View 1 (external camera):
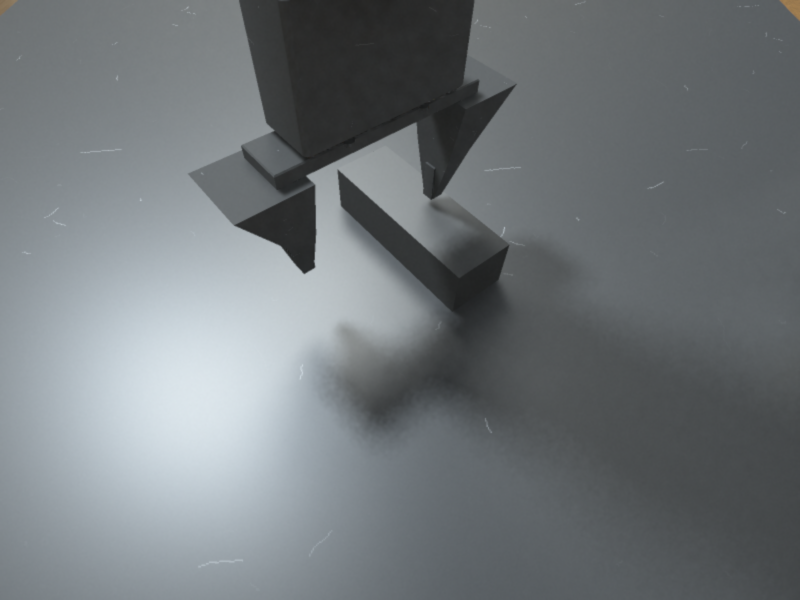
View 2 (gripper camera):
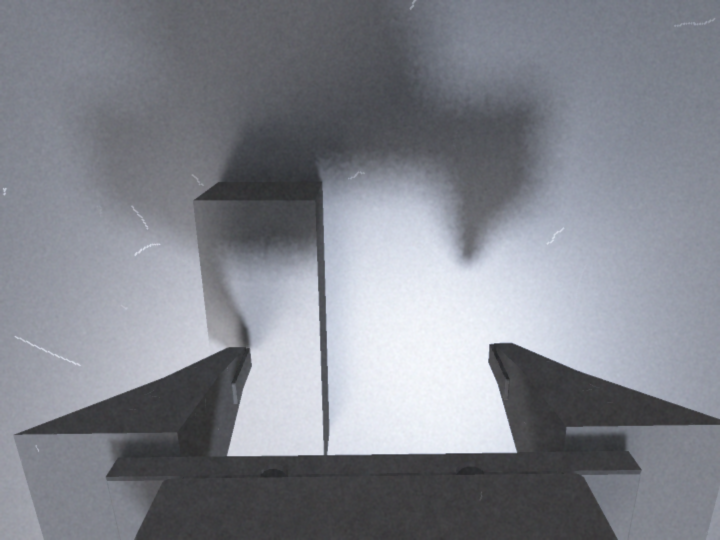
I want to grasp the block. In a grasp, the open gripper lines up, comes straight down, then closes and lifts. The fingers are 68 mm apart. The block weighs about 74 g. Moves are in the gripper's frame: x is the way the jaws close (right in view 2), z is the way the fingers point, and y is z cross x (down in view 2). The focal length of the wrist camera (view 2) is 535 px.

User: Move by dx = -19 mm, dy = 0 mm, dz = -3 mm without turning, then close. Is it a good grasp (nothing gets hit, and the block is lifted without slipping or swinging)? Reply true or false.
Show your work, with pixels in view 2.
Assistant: Open fingertips: [182, 362] and [422, 358]
Their height above the table: 34 mm
Way in: clear.
Between the pads: nothing. They close 8 mm short of it.
Answer: false
